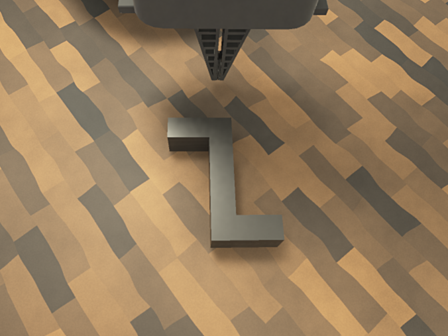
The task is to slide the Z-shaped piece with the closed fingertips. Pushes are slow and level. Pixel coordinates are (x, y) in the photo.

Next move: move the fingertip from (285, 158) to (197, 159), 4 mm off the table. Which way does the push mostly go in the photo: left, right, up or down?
left

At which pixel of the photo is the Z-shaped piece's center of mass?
(221, 180)

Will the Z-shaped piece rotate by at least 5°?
Yes
